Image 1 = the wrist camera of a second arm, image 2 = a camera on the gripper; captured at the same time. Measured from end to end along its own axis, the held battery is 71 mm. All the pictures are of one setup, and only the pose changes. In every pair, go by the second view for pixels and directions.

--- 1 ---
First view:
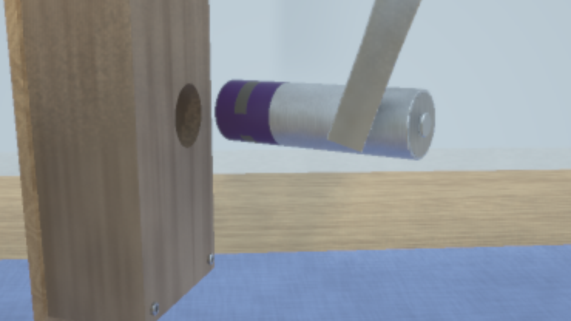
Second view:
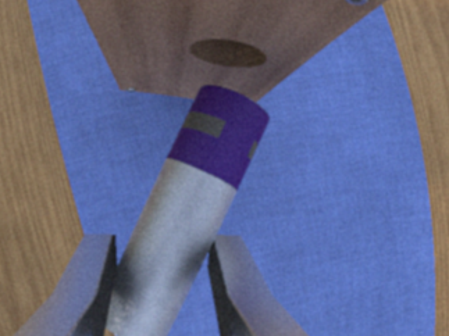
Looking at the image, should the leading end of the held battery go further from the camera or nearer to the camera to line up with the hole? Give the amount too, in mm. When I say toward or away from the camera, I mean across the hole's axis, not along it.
further, 1.8 mm

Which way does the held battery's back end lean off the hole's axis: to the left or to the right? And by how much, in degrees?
left, 17°

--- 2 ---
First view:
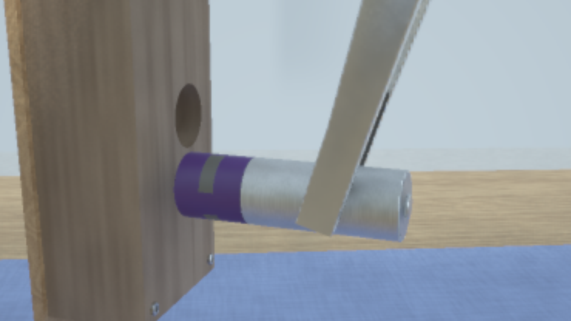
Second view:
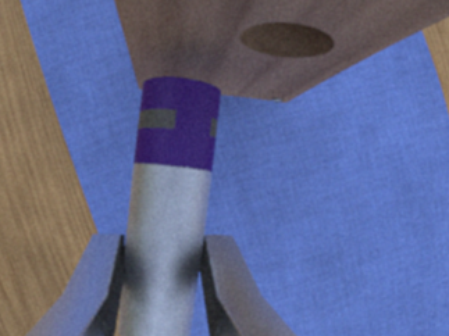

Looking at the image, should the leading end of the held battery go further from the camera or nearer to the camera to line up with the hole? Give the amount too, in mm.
nearer, 13.9 mm

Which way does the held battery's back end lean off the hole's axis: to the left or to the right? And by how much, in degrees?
left, 3°
